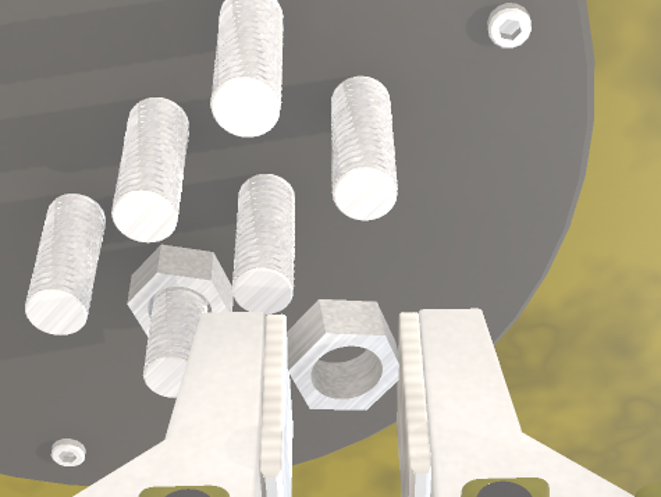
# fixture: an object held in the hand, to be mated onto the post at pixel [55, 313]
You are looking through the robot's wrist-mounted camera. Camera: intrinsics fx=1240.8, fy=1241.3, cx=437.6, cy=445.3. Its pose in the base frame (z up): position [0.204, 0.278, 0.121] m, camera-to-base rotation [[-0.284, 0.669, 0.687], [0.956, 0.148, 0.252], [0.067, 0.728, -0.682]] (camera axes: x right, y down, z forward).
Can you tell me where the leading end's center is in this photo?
(339, 336)

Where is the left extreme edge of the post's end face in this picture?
(24, 310)

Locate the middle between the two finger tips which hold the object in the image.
(343, 368)

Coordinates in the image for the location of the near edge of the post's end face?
(55, 290)

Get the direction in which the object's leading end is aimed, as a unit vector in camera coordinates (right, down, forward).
[-0.20, -0.72, 0.66]

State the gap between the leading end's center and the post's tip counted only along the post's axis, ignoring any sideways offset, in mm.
3.1

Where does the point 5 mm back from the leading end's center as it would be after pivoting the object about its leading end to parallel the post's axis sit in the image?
(339, 372)

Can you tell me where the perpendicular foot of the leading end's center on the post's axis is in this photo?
(51, 335)

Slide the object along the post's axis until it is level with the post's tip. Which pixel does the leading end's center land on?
(338, 315)

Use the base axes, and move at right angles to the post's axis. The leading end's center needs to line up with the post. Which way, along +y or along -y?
-y

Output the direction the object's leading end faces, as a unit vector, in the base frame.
[0.03, -0.13, -0.99]

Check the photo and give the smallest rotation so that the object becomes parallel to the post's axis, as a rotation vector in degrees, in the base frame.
[7, 2, 0]

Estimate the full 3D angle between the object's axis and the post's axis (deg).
7.5
